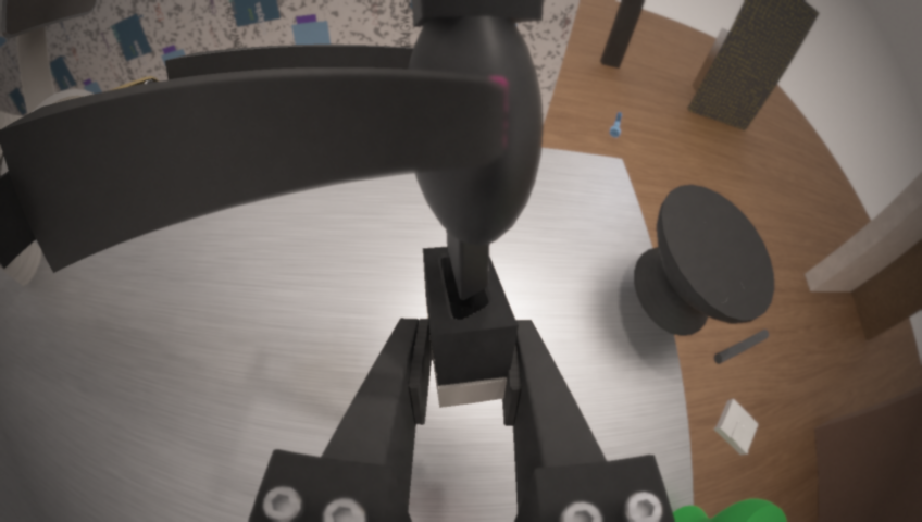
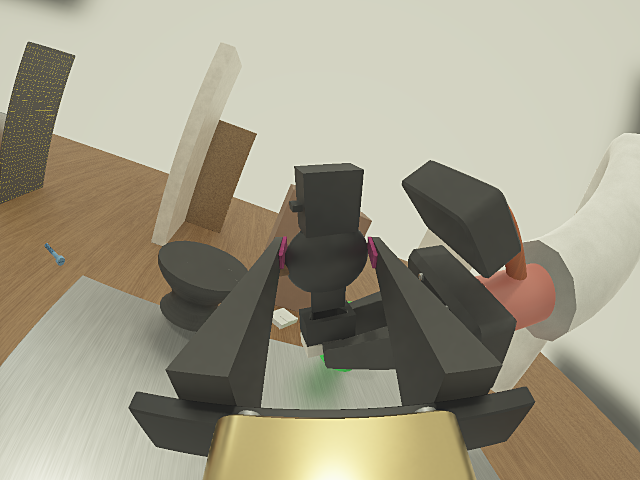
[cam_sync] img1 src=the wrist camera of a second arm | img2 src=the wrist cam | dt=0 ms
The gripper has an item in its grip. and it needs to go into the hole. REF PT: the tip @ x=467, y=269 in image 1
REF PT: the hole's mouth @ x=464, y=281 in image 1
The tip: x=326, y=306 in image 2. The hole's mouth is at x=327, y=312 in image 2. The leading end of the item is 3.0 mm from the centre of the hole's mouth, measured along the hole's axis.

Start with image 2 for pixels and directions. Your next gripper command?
It's lined up and straight, so slide it straight in.
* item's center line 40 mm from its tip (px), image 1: x=465, y=46
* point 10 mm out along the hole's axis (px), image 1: x=465, y=237
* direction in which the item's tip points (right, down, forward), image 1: [0.01, 0.80, 0.59]
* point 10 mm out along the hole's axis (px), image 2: x=327, y=296
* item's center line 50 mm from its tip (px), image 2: x=327, y=215
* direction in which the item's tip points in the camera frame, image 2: [0.00, 0.90, 0.43]
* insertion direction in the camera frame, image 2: [0.02, 0.91, 0.41]
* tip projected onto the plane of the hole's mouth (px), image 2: x=326, y=311
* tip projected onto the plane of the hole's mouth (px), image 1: x=466, y=281
